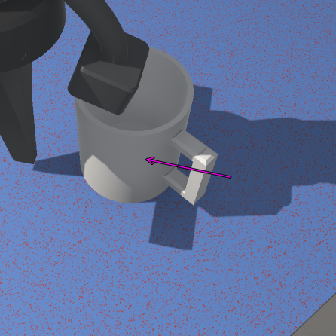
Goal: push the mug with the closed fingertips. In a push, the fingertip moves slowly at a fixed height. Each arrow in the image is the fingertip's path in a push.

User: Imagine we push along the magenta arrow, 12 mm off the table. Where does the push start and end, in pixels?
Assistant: From (230, 177) to (147, 159)

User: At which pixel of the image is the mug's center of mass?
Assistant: (137, 137)

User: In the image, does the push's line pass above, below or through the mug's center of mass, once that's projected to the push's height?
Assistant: Through it

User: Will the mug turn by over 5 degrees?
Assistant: No
